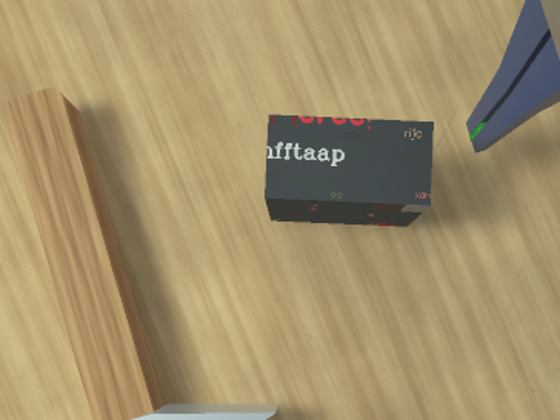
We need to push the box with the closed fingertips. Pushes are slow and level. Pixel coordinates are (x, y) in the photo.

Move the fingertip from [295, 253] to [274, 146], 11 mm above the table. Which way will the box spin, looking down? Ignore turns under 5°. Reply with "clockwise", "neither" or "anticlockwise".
clockwise
